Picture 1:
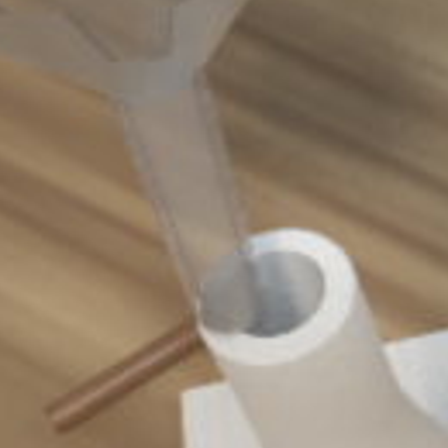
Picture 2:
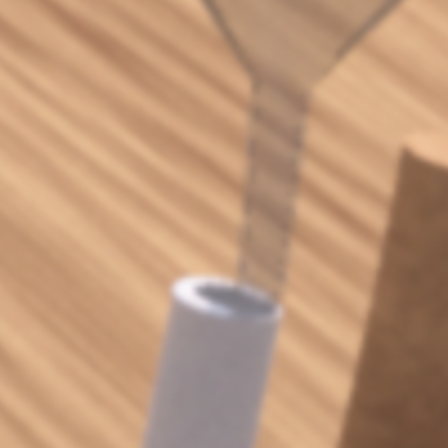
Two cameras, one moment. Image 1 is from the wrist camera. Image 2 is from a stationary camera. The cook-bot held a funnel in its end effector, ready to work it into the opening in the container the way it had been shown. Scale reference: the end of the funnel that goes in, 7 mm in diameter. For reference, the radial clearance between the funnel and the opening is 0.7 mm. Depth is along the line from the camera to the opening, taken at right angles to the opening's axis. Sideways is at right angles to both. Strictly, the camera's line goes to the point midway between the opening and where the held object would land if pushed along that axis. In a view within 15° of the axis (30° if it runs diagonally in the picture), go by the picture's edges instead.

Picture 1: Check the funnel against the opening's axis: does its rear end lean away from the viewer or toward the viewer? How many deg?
8° away

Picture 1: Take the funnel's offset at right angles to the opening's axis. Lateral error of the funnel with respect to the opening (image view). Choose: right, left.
Left

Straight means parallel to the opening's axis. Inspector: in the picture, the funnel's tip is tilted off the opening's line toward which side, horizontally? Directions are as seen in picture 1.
Left

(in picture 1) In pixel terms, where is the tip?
(231, 308)

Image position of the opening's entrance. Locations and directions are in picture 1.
(274, 293)

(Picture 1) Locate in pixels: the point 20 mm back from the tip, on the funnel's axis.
(173, 135)

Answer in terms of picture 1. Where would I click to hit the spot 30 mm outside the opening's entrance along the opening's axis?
(173, 74)

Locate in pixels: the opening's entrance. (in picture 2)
(228, 297)

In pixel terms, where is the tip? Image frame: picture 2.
(259, 296)

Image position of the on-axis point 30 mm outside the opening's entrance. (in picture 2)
(277, 52)

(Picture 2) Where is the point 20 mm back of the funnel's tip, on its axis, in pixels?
(275, 139)

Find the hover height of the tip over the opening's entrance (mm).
0.9

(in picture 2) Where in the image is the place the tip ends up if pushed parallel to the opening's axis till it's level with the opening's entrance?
(257, 303)

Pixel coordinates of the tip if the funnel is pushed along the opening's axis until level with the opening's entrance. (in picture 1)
(234, 313)

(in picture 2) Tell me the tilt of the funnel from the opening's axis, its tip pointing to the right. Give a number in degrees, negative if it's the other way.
+5

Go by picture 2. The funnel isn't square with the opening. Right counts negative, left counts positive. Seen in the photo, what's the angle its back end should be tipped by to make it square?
-5°

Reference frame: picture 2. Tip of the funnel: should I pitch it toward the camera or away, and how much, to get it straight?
Toward, 8°

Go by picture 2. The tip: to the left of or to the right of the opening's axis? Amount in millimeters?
3.5 mm right
